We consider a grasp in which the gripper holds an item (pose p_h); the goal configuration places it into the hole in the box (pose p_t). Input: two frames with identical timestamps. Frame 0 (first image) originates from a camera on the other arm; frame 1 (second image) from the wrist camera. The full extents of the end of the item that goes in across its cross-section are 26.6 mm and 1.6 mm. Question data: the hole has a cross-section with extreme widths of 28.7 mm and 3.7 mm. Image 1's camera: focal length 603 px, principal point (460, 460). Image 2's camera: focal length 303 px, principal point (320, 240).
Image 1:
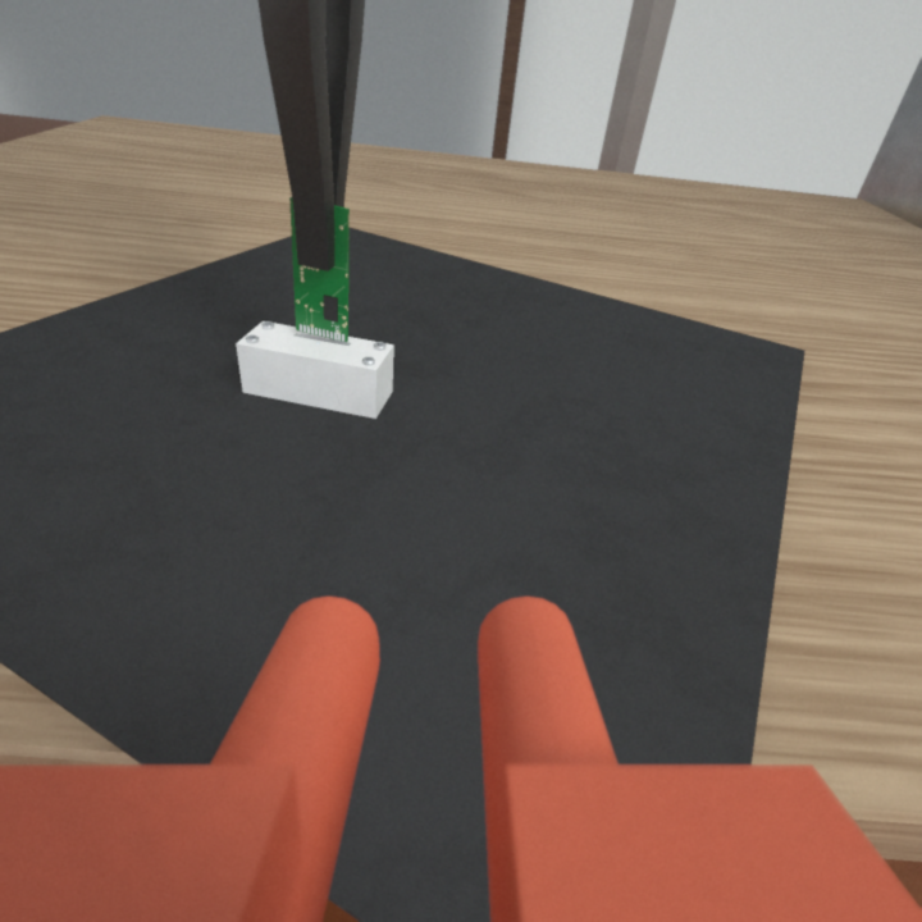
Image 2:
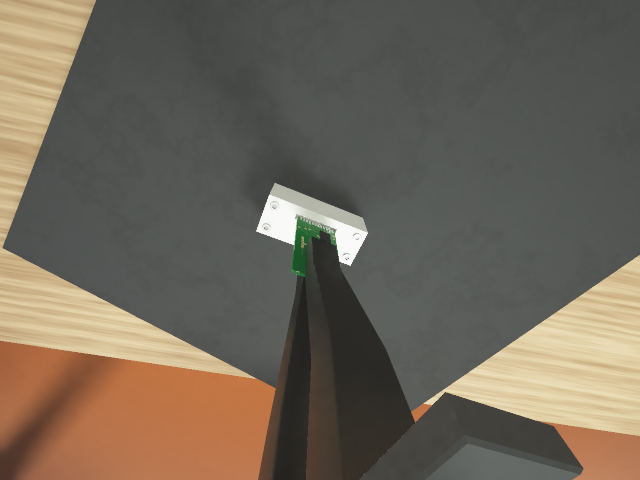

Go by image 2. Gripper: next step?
Roll the item 2° counterclockwise, as seen from its tail end. Then push it straight in.
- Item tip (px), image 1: (322, 336)
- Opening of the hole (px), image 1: (322, 339)
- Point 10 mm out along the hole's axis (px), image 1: (321, 320)
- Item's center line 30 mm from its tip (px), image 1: (320, 276)
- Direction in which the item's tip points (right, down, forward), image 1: [-0.12, 0.78, 0.61]
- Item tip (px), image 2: (315, 224)
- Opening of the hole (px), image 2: (315, 224)
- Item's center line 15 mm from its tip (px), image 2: (316, 235)
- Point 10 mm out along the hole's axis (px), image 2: (315, 230)
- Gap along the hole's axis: 2 mm
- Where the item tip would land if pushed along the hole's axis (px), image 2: (316, 223)
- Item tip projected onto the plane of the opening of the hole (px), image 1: (322, 338)
